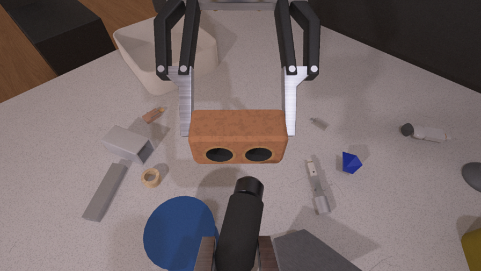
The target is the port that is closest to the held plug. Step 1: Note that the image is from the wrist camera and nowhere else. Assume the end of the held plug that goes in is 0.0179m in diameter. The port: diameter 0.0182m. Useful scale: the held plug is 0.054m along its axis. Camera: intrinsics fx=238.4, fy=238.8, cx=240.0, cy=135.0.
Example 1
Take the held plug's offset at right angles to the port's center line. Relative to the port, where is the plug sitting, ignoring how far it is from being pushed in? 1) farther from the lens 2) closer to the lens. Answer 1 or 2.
1

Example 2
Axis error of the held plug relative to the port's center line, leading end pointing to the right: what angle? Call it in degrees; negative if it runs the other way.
13

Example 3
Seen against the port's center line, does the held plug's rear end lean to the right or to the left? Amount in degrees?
13 degrees left

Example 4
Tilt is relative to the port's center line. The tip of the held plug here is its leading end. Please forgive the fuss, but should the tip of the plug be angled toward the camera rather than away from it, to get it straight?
Yes

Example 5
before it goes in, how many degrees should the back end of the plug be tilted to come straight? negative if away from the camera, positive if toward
-5°

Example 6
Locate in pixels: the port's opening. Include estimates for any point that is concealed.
[258, 154]

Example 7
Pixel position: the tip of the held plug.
[250, 181]

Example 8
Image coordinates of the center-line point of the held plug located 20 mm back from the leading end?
[244, 211]

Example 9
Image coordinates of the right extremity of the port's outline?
[272, 154]

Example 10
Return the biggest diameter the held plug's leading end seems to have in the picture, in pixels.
20

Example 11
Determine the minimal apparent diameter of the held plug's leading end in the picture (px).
9

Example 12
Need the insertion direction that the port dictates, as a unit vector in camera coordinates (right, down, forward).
[-0.01, -0.81, 0.58]

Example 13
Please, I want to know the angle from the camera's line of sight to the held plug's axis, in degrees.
61

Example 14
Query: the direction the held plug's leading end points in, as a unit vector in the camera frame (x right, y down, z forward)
[0.21, -0.75, 0.62]

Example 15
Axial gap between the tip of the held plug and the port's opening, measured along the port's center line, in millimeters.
17.7 mm

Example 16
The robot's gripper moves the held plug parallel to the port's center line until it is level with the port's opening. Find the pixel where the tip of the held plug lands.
[249, 157]

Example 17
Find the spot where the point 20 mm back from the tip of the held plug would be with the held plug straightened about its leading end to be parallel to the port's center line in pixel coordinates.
[252, 212]
